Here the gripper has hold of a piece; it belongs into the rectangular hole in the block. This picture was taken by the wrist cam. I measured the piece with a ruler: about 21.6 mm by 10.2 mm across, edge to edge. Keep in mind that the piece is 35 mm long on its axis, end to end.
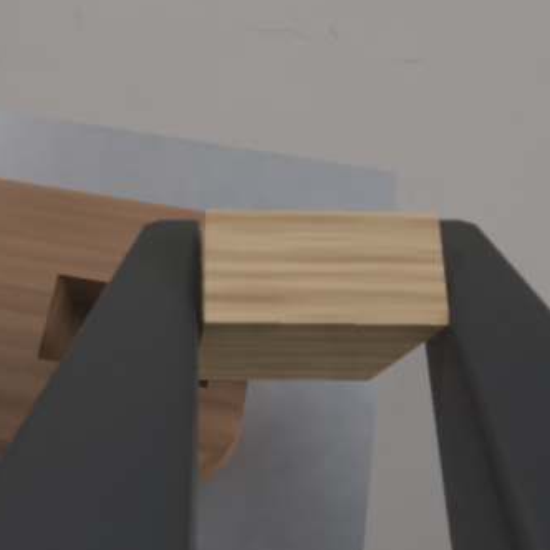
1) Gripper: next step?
Tilt the piece's top 3.1° left, pivoting on its tip. Twist it 9.6° clockwise, as seen from its top. Move the piece 19.5 mm left and 2.8 mm up in the image. Then slide it straight in.
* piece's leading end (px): (280, 337)
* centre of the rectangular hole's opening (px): (130, 329)
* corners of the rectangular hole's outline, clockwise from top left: (57, 273), (221, 301), (207, 388), (36, 358)
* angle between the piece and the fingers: 69.9°
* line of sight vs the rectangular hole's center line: 12.5°
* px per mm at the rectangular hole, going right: 7.4
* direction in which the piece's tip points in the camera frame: [-0.05, 0.43, 0.90]

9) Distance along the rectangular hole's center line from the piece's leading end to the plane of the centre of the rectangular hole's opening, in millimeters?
Hard to tell when looking along the axis: roughly 0 to 14 mm. A look from the side would settle it.
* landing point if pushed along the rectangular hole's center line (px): (276, 350)
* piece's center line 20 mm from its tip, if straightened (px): (291, 300)
